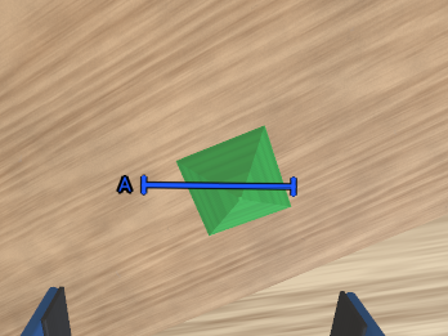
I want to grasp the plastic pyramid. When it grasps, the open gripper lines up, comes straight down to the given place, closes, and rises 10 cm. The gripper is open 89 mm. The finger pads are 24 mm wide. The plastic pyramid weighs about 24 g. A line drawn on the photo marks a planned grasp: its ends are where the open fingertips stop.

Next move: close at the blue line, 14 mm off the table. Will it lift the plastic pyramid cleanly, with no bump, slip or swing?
No
